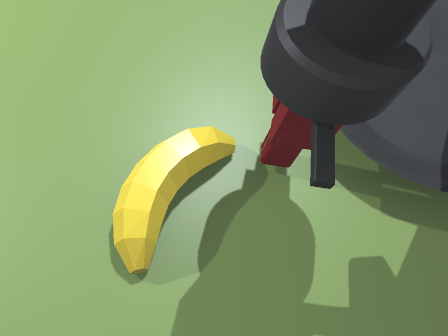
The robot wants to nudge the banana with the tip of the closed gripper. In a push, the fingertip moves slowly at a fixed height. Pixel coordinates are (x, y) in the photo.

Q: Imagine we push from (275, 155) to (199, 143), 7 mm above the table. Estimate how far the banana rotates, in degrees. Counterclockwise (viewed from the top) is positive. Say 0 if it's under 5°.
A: 21
